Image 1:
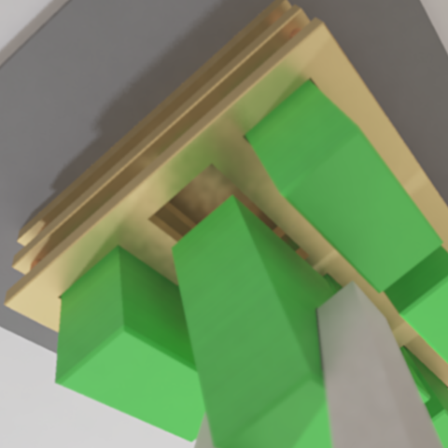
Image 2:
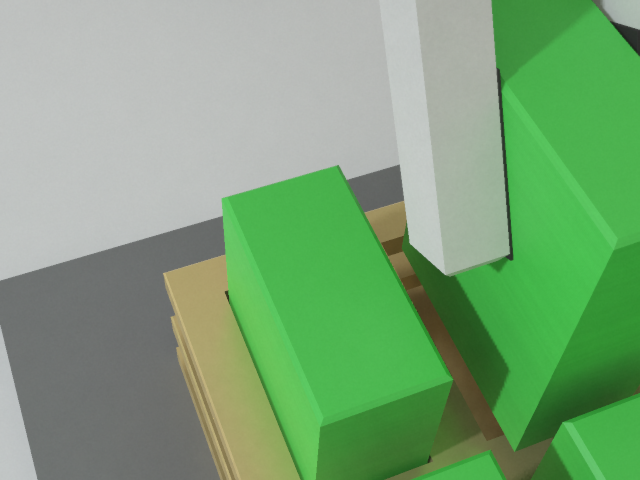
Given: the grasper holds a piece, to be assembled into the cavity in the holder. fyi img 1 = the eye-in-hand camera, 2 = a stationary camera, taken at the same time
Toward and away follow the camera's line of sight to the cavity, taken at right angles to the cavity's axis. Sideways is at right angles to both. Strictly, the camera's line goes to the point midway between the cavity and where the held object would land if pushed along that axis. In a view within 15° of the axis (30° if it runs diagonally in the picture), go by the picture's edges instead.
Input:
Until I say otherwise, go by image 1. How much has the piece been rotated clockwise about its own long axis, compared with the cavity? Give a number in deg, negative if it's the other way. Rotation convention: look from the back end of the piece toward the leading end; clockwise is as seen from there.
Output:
-0.3

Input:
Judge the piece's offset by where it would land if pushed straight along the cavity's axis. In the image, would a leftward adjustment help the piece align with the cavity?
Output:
Yes

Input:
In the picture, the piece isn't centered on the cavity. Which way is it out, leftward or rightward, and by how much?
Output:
Rightward, 3 mm

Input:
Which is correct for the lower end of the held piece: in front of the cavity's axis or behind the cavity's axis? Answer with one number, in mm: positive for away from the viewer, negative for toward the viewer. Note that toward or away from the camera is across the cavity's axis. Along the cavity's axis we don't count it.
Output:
6

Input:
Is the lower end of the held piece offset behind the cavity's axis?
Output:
Yes
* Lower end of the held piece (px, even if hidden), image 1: [254, 263]
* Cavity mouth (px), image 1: [235, 238]
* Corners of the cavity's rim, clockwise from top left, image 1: [147, 219], [211, 163], [309, 255], [254, 300]
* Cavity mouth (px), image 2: [483, 317]
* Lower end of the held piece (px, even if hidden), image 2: [505, 327]
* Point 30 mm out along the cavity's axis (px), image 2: [512, 231]
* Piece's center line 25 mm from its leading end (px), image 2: [532, 254]
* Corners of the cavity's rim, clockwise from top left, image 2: [380, 242], [480, 211], [597, 399], [486, 441]
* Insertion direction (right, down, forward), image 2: [-0.03, 0.59, 0.81]
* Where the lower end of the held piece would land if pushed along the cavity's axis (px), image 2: [499, 344]
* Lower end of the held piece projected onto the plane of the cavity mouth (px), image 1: [249, 250]

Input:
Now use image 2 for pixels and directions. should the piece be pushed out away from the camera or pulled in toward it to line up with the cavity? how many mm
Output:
pushed out away from the camera, 5 mm

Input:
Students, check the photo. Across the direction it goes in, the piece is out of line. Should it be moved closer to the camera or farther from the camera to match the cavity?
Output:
Farther
